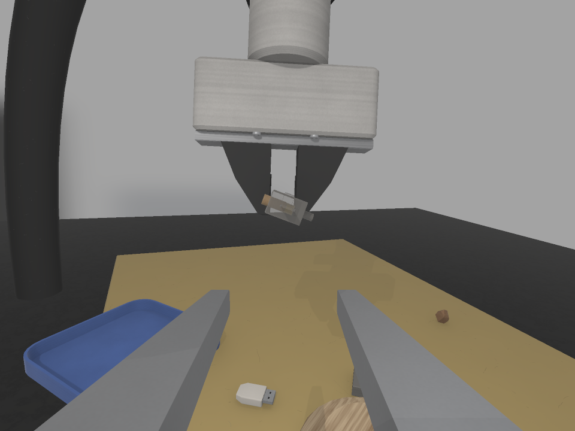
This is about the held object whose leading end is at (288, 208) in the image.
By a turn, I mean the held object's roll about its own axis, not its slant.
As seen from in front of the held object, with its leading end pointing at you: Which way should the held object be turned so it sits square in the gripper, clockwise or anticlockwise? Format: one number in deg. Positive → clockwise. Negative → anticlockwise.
-19
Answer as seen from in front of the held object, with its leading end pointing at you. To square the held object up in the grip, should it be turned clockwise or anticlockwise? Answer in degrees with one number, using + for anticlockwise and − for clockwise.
19
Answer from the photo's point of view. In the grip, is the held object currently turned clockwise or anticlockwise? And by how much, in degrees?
19° clockwise
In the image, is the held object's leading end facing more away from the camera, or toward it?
toward
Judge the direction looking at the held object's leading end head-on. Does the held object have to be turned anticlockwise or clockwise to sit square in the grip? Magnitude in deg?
19° anticlockwise
